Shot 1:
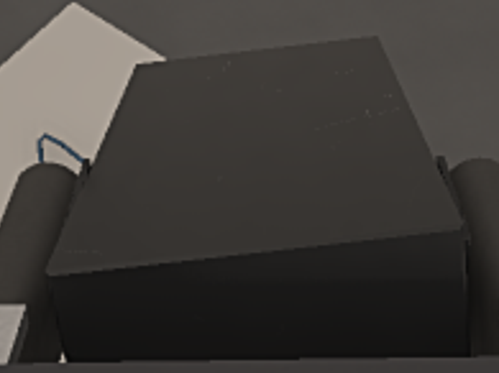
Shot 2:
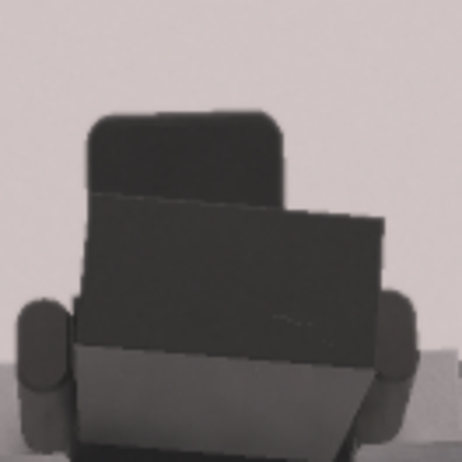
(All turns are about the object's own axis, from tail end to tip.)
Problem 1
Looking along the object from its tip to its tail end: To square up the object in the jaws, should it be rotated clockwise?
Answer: No

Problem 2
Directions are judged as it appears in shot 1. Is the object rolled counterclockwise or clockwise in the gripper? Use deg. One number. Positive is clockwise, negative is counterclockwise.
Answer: -6
